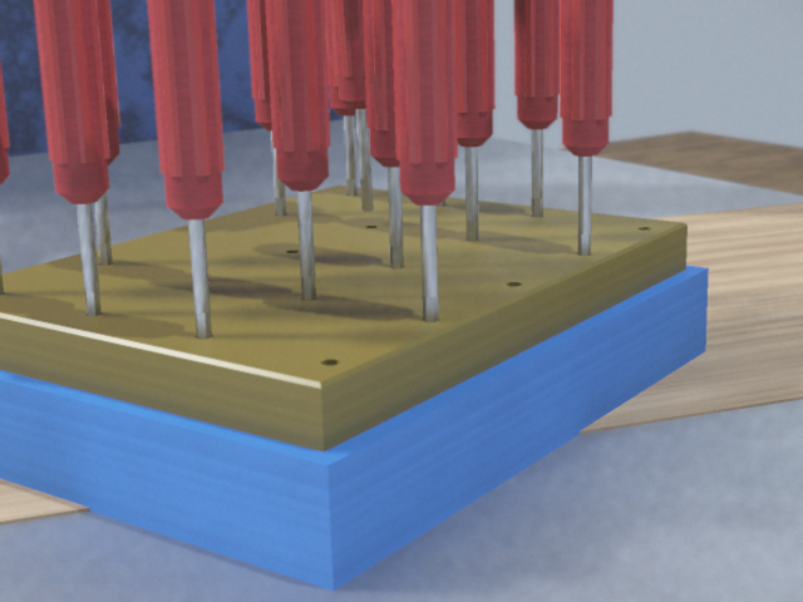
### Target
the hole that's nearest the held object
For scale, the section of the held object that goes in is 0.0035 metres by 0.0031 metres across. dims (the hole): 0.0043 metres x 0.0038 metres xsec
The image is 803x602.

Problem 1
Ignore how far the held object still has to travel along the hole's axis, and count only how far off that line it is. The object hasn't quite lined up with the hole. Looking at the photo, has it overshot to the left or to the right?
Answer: It has overshot to the left.
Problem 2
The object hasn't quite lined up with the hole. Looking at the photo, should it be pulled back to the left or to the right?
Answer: It should be pulled back to the right.
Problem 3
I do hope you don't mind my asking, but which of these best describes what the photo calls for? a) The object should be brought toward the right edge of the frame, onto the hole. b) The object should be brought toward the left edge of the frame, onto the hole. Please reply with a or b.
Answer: a
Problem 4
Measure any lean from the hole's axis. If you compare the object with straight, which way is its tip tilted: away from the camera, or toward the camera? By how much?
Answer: Away from the camera, 3 degrees
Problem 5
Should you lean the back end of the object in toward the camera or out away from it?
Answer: away
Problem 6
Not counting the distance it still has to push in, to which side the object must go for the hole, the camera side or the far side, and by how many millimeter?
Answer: To the camera side, 3.1 mm.
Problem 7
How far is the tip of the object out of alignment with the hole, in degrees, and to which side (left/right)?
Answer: 2 degrees, right
